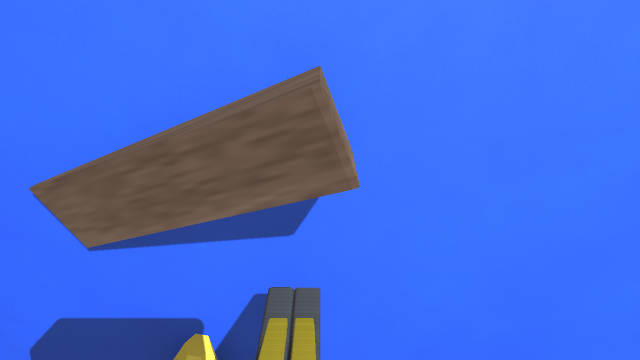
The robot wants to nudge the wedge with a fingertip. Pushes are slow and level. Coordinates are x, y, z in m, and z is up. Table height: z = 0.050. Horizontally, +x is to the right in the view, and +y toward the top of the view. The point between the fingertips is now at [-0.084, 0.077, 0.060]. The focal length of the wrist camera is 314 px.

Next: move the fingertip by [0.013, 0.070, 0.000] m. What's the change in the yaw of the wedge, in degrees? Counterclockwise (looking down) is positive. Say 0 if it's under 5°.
22

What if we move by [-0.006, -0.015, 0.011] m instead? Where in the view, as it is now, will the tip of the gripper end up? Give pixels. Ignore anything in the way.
[277, 349]

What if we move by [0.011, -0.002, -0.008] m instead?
[323, 285]

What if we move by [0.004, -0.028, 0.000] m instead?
[307, 343]
